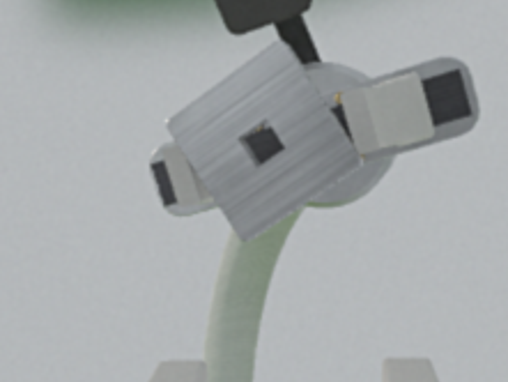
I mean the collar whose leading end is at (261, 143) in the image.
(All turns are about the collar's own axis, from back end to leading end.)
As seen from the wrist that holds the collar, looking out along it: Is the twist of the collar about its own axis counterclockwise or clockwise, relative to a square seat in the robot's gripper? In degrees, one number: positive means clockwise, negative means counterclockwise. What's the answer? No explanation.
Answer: 17

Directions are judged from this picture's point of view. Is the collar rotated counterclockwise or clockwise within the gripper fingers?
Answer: Counterclockwise
